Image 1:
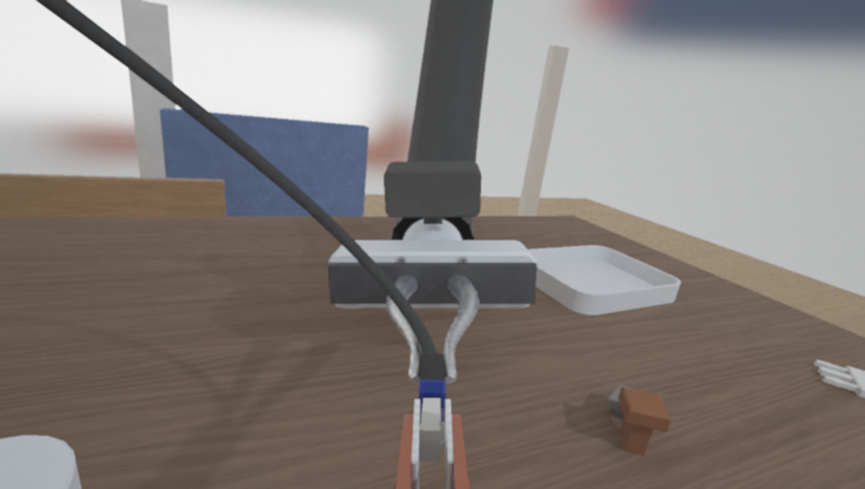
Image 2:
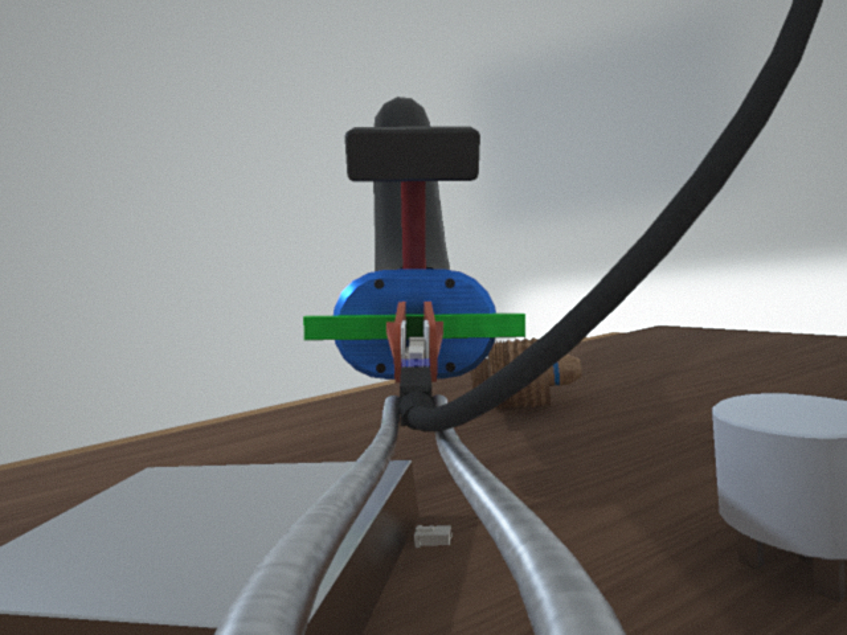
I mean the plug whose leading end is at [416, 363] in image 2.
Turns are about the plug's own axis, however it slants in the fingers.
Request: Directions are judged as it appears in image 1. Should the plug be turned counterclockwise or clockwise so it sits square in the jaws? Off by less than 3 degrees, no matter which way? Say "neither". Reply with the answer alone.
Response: neither
